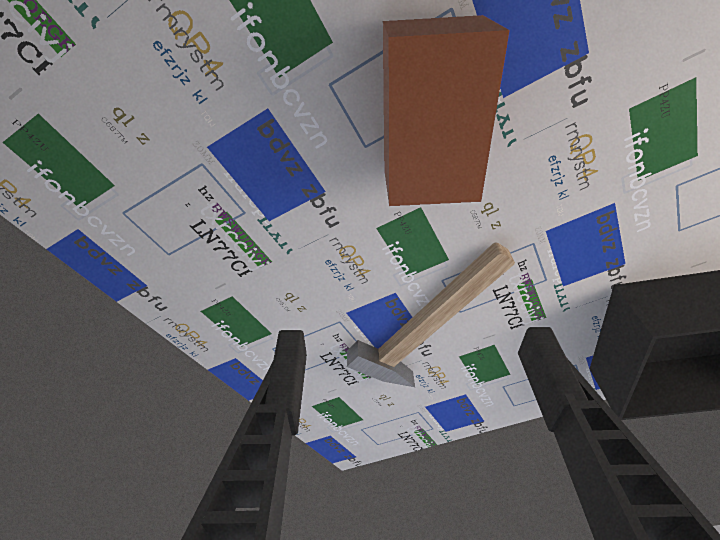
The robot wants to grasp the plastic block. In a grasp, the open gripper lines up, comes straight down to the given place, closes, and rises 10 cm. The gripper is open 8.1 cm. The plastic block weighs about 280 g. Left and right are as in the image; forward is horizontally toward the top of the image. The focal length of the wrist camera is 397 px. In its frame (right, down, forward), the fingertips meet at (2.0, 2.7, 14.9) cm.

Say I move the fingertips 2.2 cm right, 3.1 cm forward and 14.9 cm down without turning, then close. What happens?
It's held firmly, and lifts cleanly.
